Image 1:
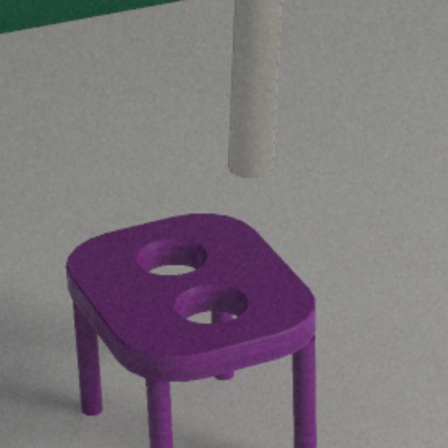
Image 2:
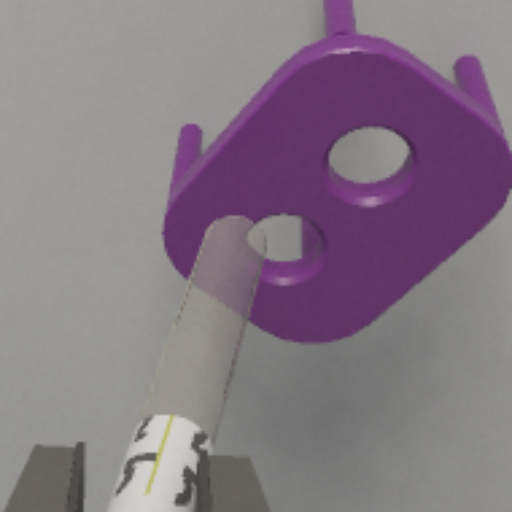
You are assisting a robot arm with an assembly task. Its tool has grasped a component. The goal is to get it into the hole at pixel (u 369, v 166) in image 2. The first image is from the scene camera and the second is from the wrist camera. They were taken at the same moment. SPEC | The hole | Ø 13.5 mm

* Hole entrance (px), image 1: (211, 303)
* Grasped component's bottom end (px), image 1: (250, 170)
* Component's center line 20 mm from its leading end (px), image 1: (254, 81)
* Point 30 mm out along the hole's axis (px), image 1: (206, 177)
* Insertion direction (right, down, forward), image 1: [0.05, 0.84, 0.54]
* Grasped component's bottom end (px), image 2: (236, 239)
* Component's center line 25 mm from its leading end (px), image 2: (206, 336)
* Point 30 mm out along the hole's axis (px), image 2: (382, 269)
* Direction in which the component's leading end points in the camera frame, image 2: [0.31, -0.55, 0.77]
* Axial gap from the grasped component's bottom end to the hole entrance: 21.2 mm
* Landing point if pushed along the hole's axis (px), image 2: (241, 171)
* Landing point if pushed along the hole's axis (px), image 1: (252, 256)
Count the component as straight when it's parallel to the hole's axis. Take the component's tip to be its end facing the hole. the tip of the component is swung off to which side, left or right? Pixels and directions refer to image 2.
right
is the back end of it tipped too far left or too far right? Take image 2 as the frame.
left
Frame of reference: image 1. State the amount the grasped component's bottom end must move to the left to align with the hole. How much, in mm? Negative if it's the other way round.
9.2
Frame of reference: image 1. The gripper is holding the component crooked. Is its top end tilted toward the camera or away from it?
away
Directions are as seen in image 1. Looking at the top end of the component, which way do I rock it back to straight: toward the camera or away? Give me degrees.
Toward the camera, 5.9°
